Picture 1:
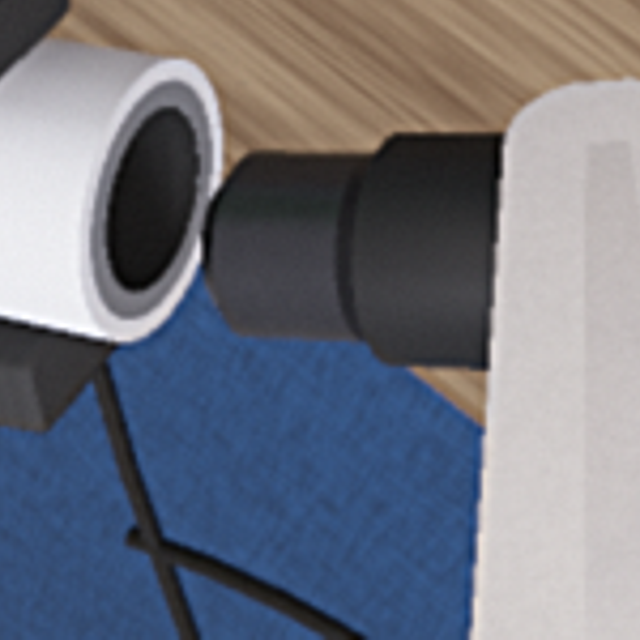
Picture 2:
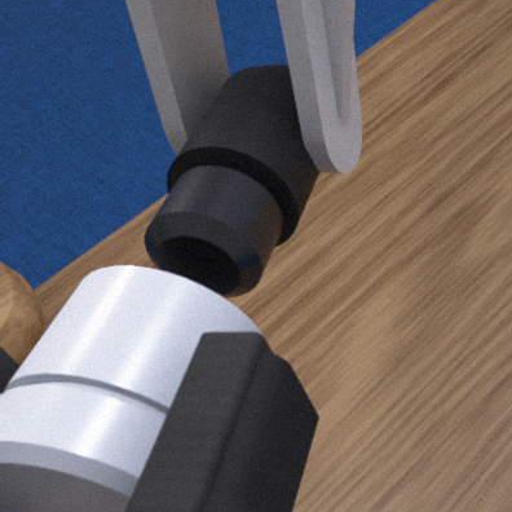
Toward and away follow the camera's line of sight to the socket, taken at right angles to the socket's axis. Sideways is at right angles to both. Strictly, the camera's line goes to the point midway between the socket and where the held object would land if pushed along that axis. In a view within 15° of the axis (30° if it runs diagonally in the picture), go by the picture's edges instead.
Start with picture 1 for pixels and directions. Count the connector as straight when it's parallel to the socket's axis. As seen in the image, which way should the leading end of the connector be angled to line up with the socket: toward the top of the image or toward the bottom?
top
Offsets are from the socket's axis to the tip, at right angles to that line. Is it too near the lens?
Yes
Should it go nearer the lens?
No
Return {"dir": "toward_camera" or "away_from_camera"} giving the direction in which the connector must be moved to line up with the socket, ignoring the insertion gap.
{"dir": "away_from_camera"}
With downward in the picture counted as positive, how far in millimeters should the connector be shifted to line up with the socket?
-2 mm
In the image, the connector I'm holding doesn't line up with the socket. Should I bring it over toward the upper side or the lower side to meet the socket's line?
upper
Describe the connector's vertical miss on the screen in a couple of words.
Too far down
